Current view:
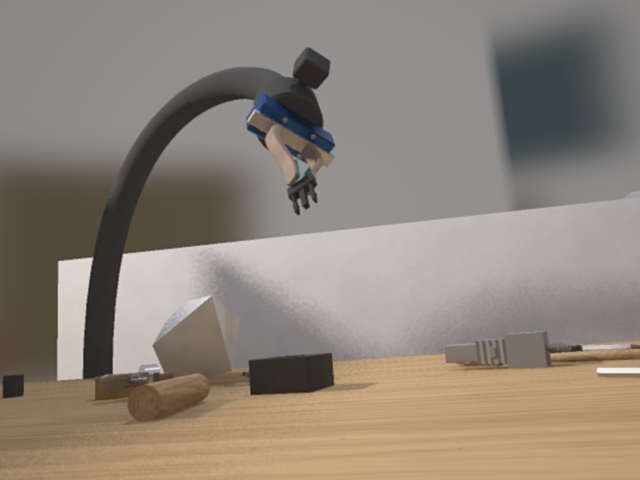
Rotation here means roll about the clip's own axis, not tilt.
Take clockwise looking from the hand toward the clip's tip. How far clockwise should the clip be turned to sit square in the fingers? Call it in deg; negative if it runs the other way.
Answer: 19
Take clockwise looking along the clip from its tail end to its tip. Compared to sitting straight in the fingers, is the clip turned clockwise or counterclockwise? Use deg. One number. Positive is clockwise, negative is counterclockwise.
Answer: -19
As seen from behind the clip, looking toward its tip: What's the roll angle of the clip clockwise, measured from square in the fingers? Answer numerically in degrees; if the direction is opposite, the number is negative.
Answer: -19
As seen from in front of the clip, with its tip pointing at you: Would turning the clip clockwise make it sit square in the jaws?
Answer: No
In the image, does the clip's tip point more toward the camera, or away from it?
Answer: Toward
